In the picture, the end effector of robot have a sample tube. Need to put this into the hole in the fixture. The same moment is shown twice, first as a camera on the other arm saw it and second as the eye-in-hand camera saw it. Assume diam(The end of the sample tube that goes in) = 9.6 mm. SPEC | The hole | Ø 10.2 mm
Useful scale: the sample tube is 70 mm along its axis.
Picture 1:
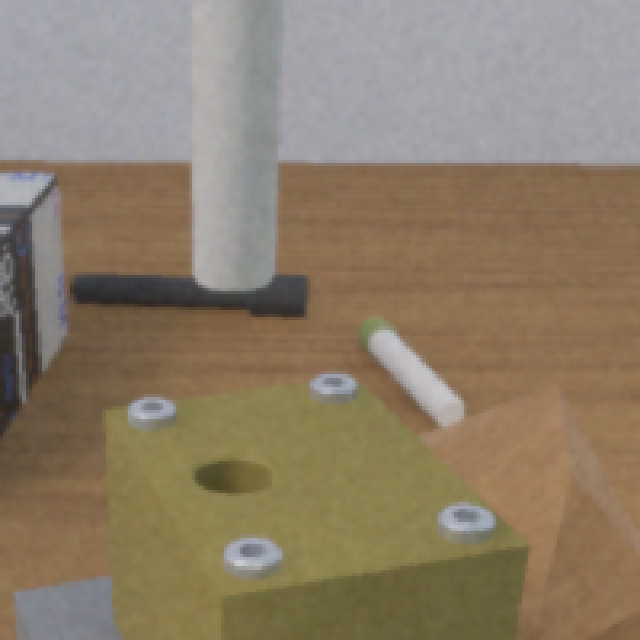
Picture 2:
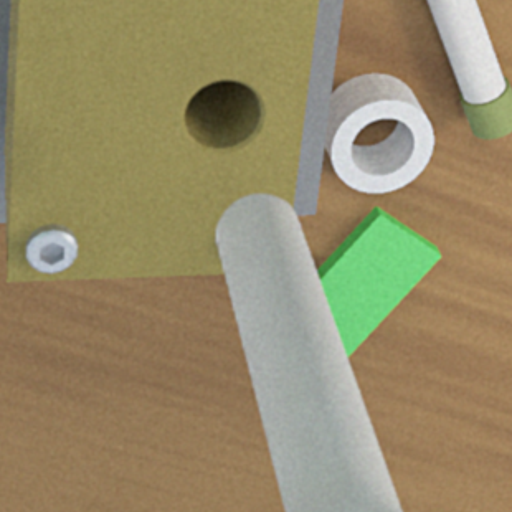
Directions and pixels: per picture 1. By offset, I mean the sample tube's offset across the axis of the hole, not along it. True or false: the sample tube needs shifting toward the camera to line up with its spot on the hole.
True
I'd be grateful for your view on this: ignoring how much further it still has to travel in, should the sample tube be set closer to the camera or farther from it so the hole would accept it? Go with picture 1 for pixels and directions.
closer
